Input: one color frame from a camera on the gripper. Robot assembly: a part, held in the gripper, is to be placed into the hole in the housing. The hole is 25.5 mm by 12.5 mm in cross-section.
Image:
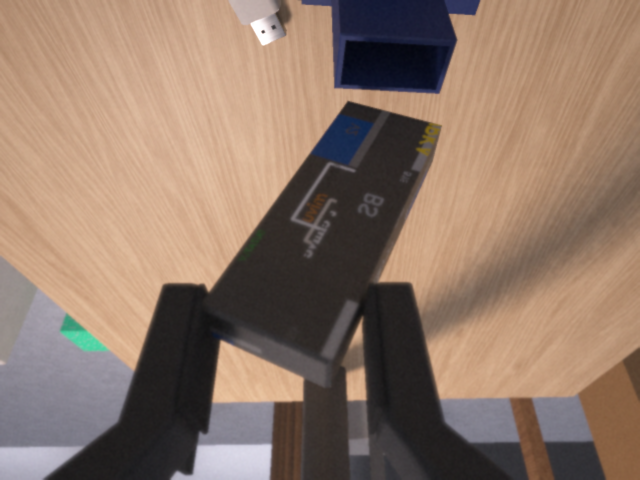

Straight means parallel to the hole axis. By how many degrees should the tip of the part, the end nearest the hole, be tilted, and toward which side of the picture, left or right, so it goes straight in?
23° to the left
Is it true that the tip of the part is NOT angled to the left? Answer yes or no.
yes
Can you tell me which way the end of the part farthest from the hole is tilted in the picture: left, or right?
Left
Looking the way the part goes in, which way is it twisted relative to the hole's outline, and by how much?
Counterclockwise, 4°
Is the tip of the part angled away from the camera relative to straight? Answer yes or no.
yes
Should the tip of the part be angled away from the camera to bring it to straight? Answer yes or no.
no
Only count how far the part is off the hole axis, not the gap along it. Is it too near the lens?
No
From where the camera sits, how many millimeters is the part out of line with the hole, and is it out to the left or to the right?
2.7 mm, to the left
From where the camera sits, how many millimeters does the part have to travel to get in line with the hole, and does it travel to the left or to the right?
2.7 mm, to the right
